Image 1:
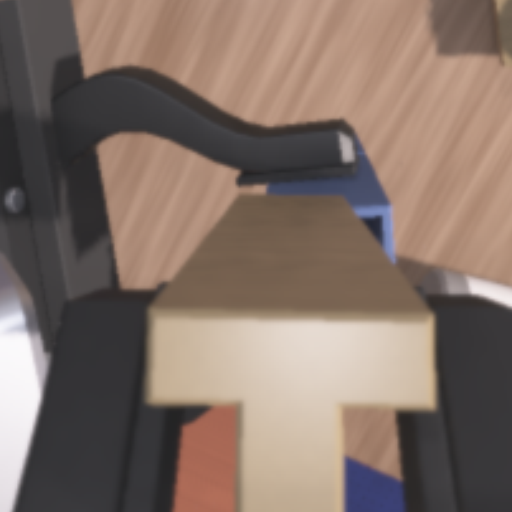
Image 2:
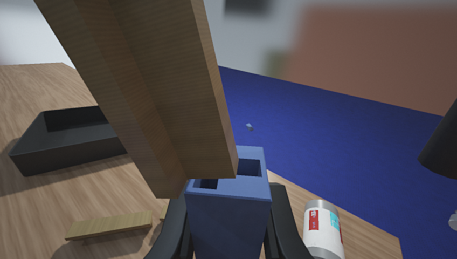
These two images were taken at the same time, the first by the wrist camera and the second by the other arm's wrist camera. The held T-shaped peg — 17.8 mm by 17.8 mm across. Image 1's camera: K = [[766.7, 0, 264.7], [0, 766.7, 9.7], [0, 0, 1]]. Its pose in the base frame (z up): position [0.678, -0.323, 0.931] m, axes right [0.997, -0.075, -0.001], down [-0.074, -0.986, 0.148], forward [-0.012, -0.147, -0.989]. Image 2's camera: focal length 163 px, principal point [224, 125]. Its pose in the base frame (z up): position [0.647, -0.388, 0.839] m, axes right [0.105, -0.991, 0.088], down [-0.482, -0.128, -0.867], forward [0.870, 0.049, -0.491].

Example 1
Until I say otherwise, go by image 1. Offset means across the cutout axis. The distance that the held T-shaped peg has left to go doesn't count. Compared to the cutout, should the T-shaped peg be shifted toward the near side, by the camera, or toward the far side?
Toward the far side, 6.7 mm.

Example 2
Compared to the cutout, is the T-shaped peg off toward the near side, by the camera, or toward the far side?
Toward the near side, 6.7 mm.

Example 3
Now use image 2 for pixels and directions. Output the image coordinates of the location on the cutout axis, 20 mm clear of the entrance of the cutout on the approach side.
[231, 104]

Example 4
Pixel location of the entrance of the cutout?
[230, 165]

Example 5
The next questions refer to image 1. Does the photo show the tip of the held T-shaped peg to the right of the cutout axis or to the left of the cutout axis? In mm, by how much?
Left, 6.8 mm

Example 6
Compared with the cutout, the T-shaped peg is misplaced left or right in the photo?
Left

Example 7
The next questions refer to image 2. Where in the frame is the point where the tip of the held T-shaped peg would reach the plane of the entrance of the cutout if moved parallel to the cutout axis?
[205, 182]

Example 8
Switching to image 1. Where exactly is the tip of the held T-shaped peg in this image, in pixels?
[290, 247]

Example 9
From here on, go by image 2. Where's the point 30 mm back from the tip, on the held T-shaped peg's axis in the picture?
[158, 44]

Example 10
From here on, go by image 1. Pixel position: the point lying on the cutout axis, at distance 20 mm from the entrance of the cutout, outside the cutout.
[343, 324]

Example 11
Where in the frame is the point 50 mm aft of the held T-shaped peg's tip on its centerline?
[289, 319]

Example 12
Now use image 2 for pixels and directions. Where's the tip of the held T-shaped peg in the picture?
[204, 170]

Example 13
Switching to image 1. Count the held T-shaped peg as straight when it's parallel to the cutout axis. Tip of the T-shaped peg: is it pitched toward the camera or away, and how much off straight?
Away, 12.4°

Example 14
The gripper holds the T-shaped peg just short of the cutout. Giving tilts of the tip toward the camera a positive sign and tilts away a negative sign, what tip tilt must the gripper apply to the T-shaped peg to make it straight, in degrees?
+12.4°

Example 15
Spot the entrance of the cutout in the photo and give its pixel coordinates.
[333, 270]

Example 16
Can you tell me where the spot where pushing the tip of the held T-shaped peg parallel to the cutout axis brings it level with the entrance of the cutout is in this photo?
[289, 238]

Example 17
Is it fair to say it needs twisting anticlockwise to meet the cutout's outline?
Yes

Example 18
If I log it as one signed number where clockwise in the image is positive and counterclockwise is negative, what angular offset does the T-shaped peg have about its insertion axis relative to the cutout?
4.6°

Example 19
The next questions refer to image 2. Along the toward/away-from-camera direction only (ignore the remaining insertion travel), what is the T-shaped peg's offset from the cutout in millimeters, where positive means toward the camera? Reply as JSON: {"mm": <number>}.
{"mm": 6.1}

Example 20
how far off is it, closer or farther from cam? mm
closer, 6.1 mm
